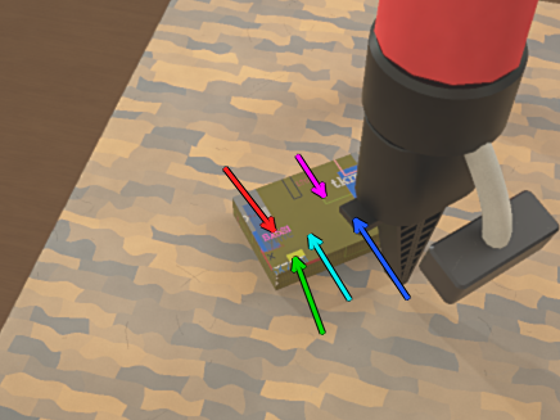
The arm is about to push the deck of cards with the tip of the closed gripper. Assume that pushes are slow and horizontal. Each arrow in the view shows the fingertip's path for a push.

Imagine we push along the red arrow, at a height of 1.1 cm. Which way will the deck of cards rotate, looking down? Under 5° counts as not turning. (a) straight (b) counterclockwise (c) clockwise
b
